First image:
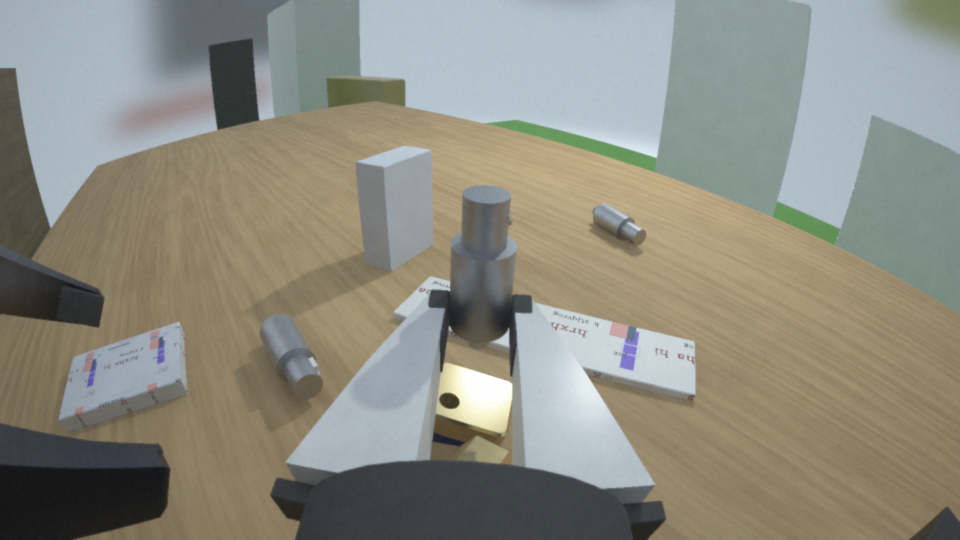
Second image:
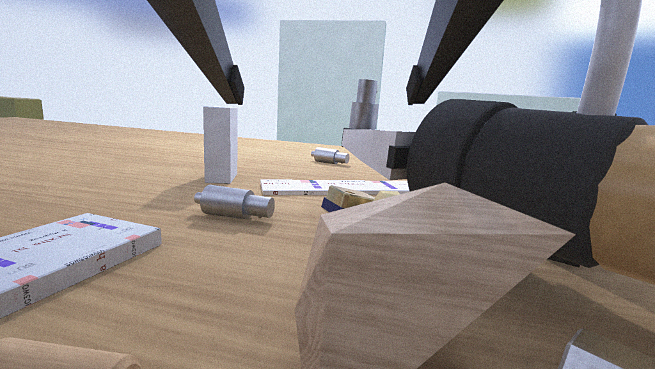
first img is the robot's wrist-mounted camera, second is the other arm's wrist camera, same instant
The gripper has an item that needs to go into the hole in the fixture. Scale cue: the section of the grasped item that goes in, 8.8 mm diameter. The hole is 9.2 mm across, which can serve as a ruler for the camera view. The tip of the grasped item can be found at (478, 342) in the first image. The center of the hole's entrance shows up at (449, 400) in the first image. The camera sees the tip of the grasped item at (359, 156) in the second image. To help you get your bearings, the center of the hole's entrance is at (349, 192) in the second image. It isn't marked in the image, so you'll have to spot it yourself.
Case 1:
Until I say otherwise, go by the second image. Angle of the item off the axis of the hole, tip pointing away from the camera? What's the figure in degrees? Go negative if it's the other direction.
8
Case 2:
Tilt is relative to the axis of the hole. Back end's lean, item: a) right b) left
b
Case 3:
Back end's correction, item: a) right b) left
a
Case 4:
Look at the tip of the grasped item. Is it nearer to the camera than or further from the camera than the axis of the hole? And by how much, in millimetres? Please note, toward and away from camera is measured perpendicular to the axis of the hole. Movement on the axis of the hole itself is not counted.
Further, 8 mm
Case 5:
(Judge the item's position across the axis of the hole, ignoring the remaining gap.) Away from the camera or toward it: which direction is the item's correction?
Toward the camera.
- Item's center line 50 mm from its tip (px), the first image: (485, 226)
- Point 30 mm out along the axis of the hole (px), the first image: (466, 352)
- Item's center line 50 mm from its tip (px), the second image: (366, 94)
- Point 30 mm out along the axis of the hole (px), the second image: (360, 157)
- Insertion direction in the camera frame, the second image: [-0.27, 0.96, 0.11]
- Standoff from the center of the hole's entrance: 31 mm
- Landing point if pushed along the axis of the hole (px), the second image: (349, 191)
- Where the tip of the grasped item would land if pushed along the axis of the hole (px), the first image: (460, 391)
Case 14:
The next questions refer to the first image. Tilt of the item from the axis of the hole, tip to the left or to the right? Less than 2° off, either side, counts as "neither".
Right
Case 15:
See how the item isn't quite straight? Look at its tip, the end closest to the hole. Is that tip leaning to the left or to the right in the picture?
Right
